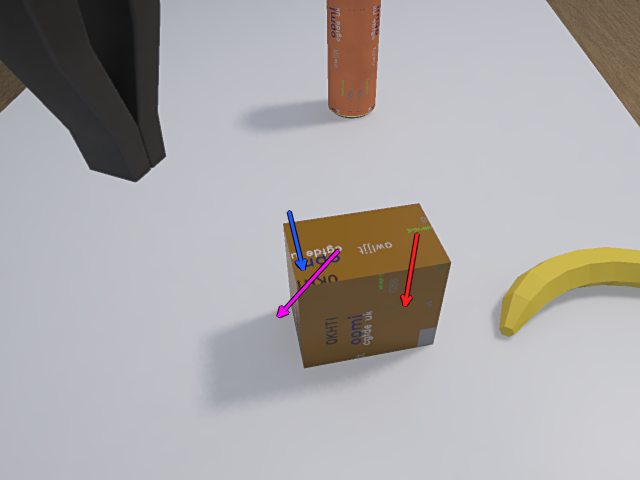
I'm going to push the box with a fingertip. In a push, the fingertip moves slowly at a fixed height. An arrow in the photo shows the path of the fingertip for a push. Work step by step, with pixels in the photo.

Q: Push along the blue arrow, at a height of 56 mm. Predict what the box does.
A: Center of mass: (361, 286)
Path: (289, 212) to (302, 268)
Looking along the push, its line passes 36 mm right of the center of mass.
Pushing on the right turns it counterclockwise.
Answer: It slides, and turns counterclockwise by about 30° (seen from above).
